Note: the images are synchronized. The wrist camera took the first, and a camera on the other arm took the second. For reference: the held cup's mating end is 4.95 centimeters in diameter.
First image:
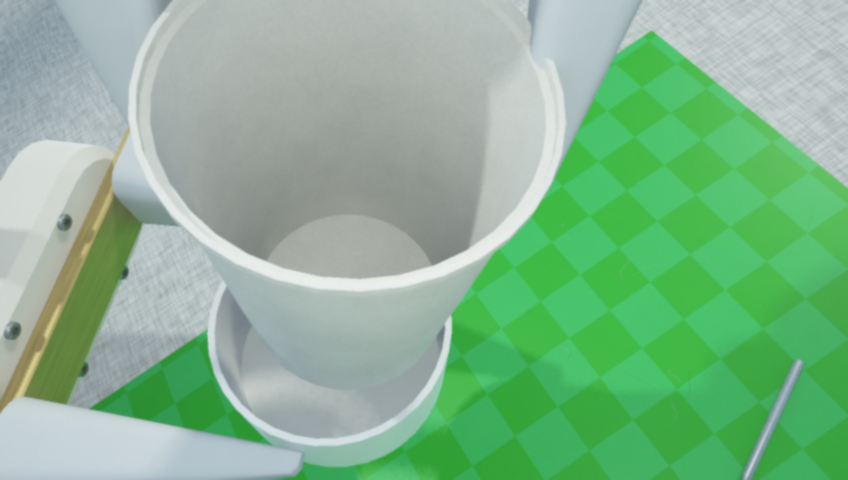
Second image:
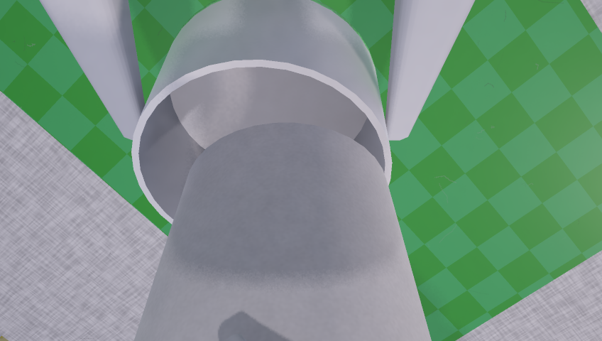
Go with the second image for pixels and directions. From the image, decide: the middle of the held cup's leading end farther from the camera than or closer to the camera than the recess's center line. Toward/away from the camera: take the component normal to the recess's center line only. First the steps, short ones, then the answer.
The second image: tip at (287, 199), recess at (262, 174)
The first image: tip at (349, 296), recess at (331, 321)
Let g be the gap along the axis, d the offset away from the second image's camera, and s the offset to the right in the second image
s ≈ 6.6 mm
In the second image it looks 5.4 mm out along the axis: 0.67 g + 0.74 d - 0.03 s = 5.4
In the first image it looks 5.0 mm out along the axis: 0.34 g - 0.53 d + 0.78 s = 5.0
Solving: g = 4.7 mm, d = 3.3 mm
Answer: Farther
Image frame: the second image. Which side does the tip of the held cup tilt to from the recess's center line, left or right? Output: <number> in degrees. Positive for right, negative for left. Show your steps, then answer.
Tip at (287, 199)
30 mm back along its center line: (285, 309)
If it were straight, that would be at (282, 303)
The difference has a component of 3.7 px right
At about 4.89 px/mm, that's 3.7 / 4.89 = 0.8 mm
Its tail end leans asin(0.8 / 30) = 2° that way, so its tip points left
Answer: -2
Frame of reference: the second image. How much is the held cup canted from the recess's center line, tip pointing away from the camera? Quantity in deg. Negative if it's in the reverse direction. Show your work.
Tip at (287, 199)
30 mm back along its center line: (285, 309)
If it were straight, that would be at (282, 303)
The difference has a component of 6.1 px farther from the camera
At about 2.79 px/mm, that's 6.1 / 2.79 = 2.2 mm
Its tail end leans asin(2.2 / 30) = 4° that way, so its tip points closer to the camera
Answer: -4
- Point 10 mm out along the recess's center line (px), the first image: (327, 308)
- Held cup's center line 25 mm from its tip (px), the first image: (350, 257)
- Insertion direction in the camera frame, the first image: [-0.04, 0.43, 0.90]
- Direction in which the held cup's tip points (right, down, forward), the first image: [-0.11, 0.43, 0.90]
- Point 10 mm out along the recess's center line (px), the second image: (259, 203)
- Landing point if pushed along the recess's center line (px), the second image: (288, 185)
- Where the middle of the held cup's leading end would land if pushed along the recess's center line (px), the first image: (350, 302)
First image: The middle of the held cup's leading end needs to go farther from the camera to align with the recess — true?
No
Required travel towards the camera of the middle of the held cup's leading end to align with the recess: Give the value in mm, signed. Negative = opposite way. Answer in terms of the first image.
3.9
